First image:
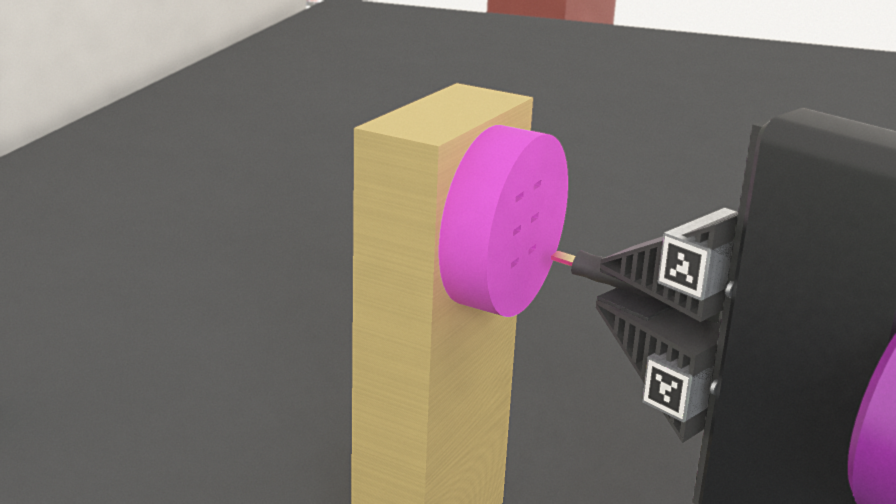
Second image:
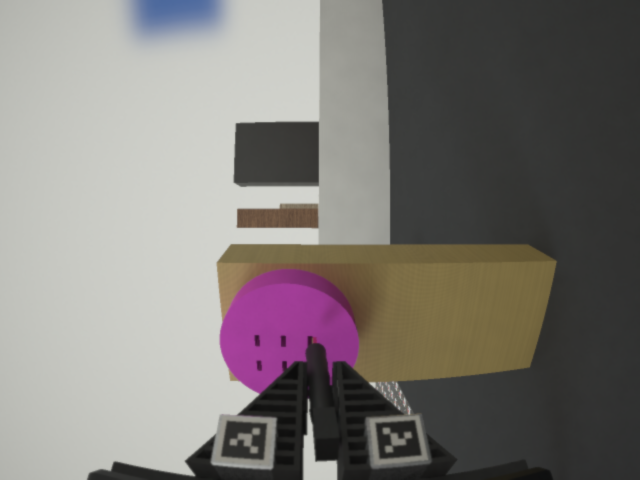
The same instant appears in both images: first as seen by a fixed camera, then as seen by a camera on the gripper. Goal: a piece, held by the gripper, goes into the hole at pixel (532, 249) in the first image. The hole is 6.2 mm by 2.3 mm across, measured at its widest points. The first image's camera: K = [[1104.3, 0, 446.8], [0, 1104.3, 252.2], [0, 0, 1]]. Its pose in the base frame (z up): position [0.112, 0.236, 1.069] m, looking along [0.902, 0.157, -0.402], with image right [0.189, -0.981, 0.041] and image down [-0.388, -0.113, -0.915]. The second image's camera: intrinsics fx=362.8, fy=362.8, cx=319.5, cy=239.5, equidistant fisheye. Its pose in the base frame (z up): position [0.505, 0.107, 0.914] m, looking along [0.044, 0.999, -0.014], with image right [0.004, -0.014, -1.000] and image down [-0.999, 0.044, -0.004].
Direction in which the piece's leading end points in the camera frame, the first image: [-0.87, -0.28, 0.41]
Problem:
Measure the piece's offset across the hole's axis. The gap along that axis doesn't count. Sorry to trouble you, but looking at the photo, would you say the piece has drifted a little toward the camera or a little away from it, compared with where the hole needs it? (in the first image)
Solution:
away
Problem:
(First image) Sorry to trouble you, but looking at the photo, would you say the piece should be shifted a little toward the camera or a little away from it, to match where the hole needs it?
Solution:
toward
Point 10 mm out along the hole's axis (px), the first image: [558, 255]
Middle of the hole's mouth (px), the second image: [310, 341]
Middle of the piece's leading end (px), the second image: [314, 341]
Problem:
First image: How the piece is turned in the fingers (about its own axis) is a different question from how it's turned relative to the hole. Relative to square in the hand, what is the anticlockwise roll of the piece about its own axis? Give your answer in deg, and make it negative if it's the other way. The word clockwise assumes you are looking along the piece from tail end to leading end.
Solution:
0
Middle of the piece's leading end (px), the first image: [554, 255]
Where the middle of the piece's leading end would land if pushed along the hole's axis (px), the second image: [314, 334]
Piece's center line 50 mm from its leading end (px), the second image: [323, 423]
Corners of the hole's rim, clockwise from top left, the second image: [307, 335], [312, 335], [312, 347], [307, 347]
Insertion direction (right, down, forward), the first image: [-0.87, -0.23, 0.43]
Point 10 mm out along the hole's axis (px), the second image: [309, 353]
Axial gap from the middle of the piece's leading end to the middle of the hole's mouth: 7 mm
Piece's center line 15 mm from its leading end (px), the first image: [593, 267]
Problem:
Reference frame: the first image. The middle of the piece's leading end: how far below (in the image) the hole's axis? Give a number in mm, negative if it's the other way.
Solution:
0
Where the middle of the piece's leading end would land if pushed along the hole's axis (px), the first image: [536, 250]
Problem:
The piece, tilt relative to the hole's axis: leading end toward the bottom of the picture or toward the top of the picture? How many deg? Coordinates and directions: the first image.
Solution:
Up, 3°
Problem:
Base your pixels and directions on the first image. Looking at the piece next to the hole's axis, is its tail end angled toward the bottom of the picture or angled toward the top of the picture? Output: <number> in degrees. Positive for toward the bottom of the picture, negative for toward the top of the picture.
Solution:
3
